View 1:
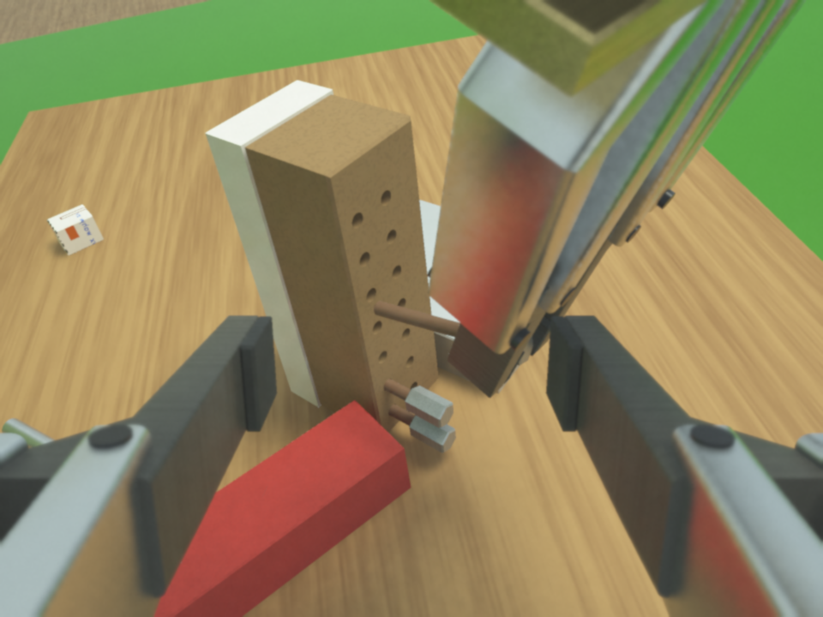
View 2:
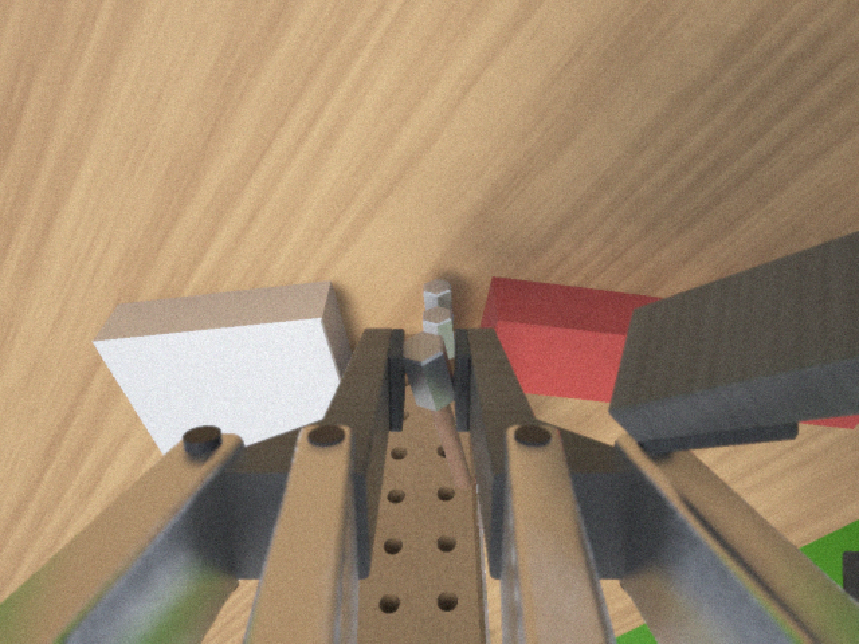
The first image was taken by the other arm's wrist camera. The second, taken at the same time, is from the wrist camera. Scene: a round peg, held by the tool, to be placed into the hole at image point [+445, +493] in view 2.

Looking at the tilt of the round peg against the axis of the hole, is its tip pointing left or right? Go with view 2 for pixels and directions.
Right

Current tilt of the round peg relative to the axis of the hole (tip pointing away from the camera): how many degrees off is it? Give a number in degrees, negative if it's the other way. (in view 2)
+4

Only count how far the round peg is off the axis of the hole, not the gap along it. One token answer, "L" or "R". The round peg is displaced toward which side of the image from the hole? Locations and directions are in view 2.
R

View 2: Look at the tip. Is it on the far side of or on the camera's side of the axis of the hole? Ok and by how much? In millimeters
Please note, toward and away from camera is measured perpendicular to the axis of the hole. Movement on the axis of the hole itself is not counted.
Camera's side, 2.0 mm

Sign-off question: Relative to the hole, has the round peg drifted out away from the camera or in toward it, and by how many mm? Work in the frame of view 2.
In toward the camera, 2.0 mm
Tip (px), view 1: (377, 307)
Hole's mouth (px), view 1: (371, 294)
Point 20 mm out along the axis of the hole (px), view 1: (423, 318)
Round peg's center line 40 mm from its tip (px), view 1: (499, 341)
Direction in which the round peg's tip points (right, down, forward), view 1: [-0.84, -0.23, 0.49]
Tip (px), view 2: (463, 481)
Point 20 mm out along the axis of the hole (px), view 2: (438, 441)
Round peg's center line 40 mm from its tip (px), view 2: (429, 373)
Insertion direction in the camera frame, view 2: [0.10, 0.78, 0.61]
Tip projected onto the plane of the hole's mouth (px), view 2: (464, 498)
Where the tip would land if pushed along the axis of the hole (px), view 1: (360, 300)

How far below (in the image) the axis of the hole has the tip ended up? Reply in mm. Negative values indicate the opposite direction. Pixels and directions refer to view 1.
+2.8

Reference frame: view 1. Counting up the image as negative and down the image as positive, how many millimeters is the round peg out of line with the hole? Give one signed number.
+2.8 mm
